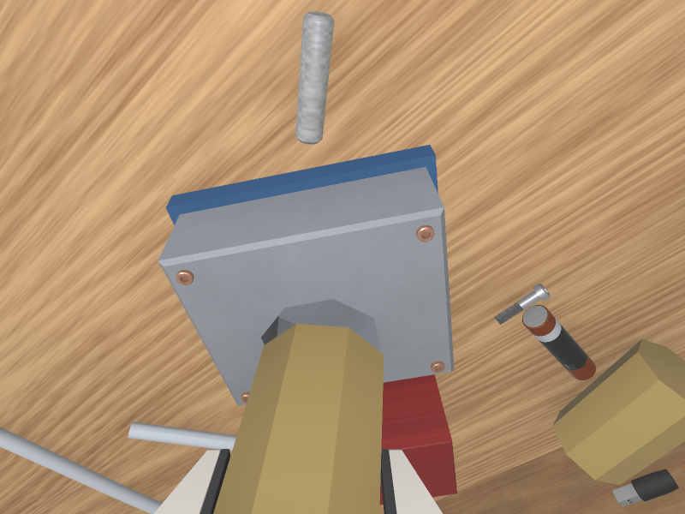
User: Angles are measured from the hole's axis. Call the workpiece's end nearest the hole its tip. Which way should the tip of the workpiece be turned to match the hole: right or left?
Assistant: Left

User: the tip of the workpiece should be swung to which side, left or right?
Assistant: left

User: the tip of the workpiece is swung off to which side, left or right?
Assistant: right

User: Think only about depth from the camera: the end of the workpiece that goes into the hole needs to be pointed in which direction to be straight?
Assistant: Away from the camera
